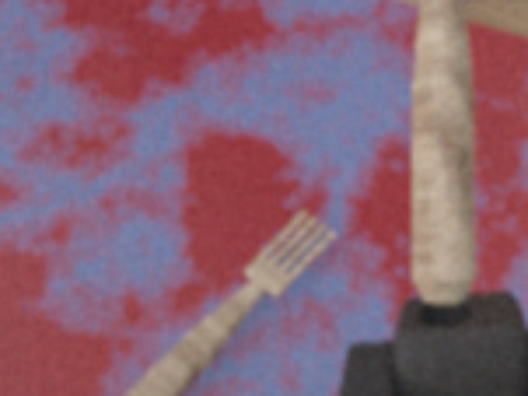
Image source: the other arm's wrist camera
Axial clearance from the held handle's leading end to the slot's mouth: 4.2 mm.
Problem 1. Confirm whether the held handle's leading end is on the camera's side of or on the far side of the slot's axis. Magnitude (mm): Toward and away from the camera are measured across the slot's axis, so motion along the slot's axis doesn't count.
Can't tell exactly from this view: probably between 15.0 mm to the camera's side and 3.0 mm to the camera's side. A closer look or another angle would help.
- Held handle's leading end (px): (443,300)

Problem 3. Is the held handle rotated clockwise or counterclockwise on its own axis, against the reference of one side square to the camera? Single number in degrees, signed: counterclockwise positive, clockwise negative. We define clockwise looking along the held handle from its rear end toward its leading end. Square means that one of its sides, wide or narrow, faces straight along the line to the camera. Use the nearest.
20
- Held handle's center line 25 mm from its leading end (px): (442,163)

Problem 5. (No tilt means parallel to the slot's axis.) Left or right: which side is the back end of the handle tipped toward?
Right
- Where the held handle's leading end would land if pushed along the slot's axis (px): (444,323)
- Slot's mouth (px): (444,313)

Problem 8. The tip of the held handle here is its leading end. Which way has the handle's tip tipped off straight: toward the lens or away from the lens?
Toward the lens, by 9°.

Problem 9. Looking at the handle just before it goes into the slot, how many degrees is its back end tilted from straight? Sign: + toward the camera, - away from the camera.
-9°
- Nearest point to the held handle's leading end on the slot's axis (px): (443,291)
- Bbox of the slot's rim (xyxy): [416, 301, 472, 325]

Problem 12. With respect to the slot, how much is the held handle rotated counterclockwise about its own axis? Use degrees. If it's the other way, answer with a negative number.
20

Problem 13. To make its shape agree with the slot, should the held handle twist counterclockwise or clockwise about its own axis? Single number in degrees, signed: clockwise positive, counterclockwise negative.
20
